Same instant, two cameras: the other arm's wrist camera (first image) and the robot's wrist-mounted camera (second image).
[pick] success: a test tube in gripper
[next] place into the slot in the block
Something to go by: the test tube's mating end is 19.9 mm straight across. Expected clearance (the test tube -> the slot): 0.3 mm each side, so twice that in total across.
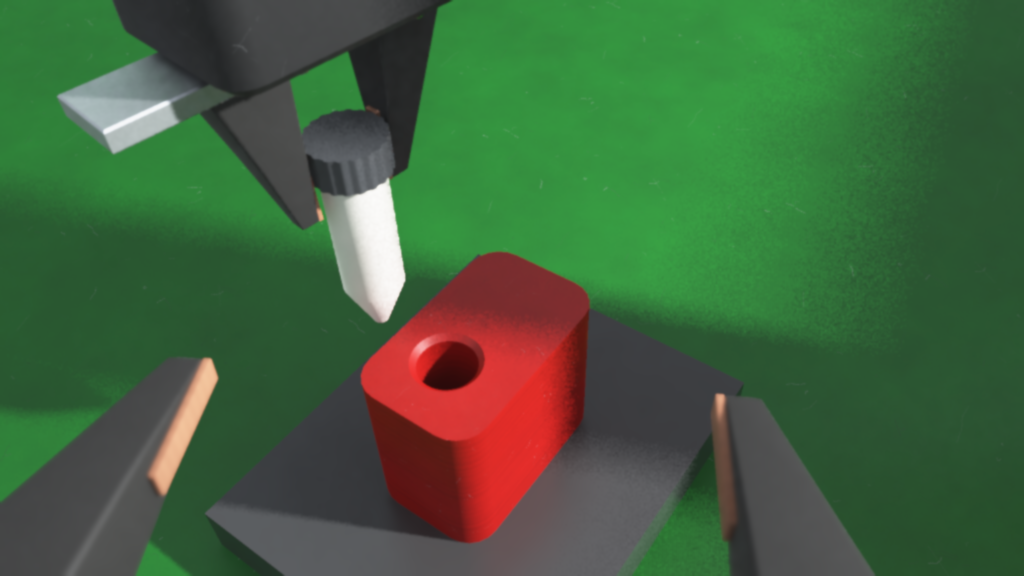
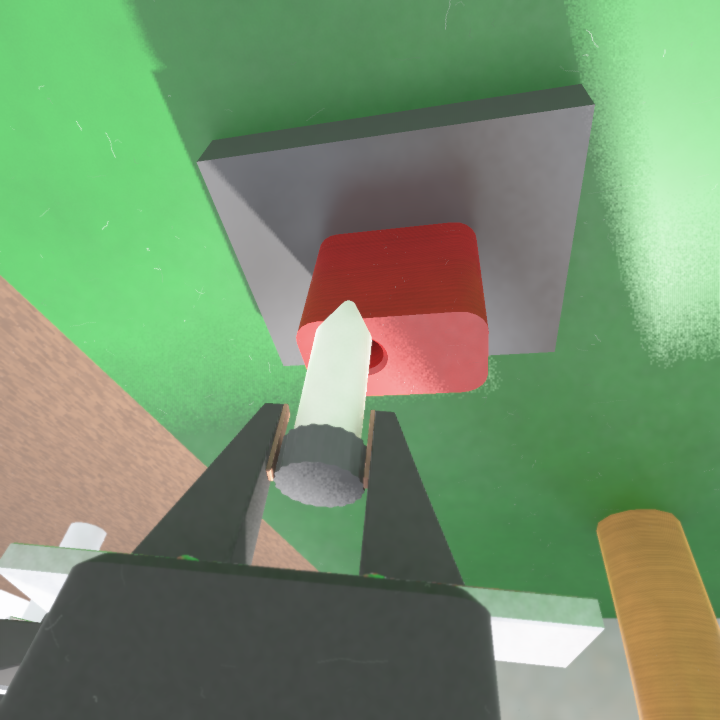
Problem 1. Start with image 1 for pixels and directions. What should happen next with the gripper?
Shift the test tube 18.7 mm right and 22.6 mm closer to the camera. Then push it straight in.
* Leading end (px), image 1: x=381, y=317
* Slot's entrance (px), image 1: x=446, y=361
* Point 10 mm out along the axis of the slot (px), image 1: x=444, y=340
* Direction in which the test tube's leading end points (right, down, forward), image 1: [0.03, 0.70, 0.72]
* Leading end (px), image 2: x=349, y=305
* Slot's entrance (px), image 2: x=358, y=356
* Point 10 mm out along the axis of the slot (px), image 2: x=356, y=374
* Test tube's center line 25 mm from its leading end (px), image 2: x=341, y=353
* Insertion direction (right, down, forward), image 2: [0.09, -0.73, 0.68]
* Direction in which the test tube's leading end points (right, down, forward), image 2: [0.09, -0.73, 0.68]
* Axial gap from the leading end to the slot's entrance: 1.4 mm
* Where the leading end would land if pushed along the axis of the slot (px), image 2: x=349, y=303
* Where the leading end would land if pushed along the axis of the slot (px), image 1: x=382, y=320
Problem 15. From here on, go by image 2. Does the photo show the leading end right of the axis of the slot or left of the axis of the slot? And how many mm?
6.8 mm left
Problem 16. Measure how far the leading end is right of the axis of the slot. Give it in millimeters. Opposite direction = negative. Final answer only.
-6.8
